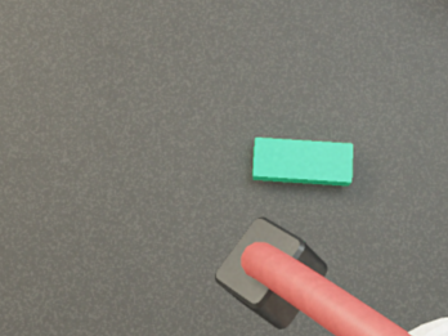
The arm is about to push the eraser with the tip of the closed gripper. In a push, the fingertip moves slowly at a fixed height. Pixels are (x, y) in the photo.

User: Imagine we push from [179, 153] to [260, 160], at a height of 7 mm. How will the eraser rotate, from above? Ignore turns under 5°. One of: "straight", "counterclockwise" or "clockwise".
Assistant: straight
